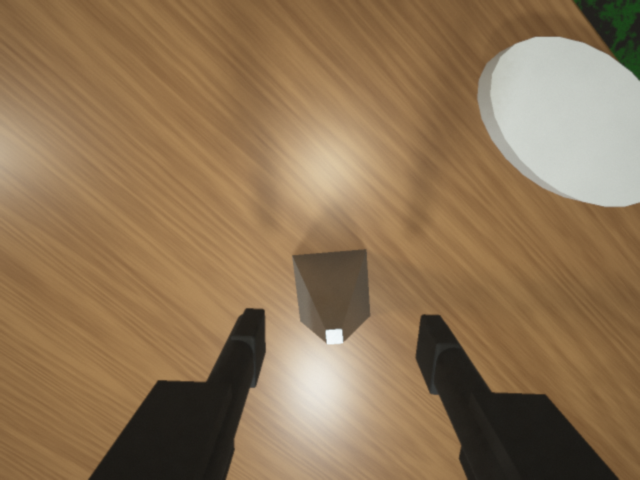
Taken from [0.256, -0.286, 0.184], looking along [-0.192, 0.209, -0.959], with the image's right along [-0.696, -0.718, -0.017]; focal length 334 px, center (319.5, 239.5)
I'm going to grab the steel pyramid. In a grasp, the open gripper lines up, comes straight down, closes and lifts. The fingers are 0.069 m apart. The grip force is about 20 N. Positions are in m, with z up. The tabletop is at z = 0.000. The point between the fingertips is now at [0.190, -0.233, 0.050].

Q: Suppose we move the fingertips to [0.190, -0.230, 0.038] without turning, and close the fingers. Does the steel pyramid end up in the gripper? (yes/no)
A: yes

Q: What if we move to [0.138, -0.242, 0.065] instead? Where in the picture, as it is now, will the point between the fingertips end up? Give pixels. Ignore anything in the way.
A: [441, 417]

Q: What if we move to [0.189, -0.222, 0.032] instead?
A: [326, 329]
